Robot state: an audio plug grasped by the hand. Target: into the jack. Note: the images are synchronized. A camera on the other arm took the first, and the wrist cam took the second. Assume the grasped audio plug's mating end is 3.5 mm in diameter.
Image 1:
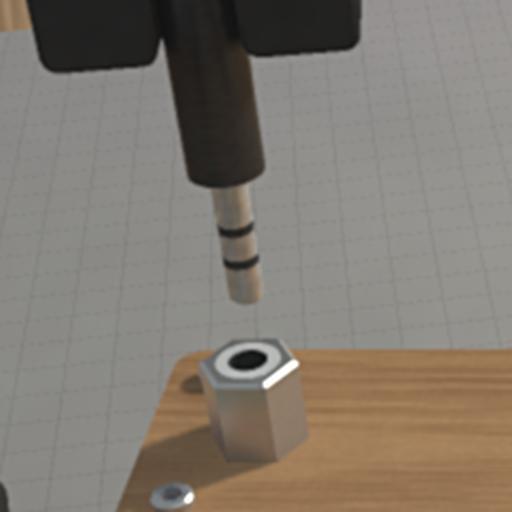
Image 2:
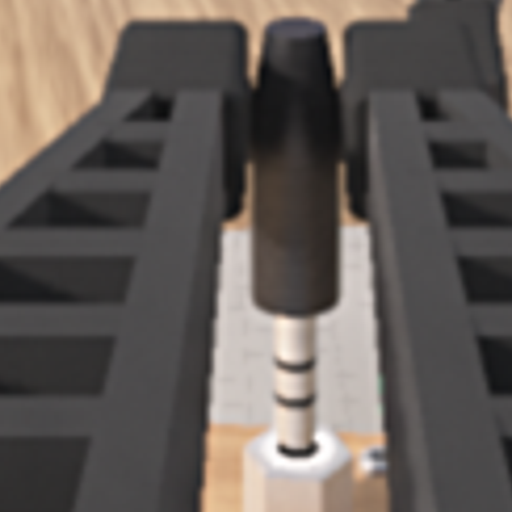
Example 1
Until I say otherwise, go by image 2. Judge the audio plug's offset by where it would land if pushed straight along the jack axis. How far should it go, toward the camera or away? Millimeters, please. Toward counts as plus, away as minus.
-4.9 mm
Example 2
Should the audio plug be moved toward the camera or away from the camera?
away from the camera
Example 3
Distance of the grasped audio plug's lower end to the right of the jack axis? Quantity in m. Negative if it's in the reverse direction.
-0.0002
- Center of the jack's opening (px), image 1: [247, 360]
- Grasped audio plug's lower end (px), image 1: [247, 298]
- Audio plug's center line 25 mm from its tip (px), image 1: [208, 58]
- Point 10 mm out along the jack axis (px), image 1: [233, 271]
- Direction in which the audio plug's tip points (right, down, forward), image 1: [0.07, 0.77, 0.63]
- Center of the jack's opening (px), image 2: [298, 447]
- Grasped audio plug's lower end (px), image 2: [295, 440]
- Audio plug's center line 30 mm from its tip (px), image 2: [295, 117]
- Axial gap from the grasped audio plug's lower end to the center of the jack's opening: 0.0041 m
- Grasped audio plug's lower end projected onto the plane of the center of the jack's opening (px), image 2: [295, 480]
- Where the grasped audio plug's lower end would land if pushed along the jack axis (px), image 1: [253, 333]
